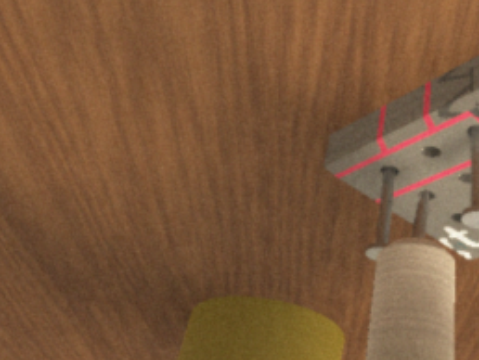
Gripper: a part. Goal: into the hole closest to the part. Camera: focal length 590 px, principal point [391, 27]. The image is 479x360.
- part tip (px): [426, 189]
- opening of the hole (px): [431, 152]
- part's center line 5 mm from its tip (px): [422, 212]
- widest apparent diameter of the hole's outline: 19 px
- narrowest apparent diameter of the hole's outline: 11 px
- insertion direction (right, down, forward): [0.09, -0.69, 0.72]
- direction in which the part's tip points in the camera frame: [0.21, -0.70, 0.68]
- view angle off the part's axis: 61 degrees
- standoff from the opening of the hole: 6.1 mm
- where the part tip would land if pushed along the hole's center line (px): [428, 162]
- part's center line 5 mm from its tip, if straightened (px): [425, 212]
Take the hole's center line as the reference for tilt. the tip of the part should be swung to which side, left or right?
left
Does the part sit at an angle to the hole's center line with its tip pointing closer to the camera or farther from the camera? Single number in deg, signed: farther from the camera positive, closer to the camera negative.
-2
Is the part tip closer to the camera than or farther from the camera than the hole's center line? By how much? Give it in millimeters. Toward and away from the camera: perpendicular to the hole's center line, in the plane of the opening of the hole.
farther, 3.4 mm
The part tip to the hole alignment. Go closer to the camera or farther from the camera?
closer
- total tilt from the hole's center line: 7 degrees
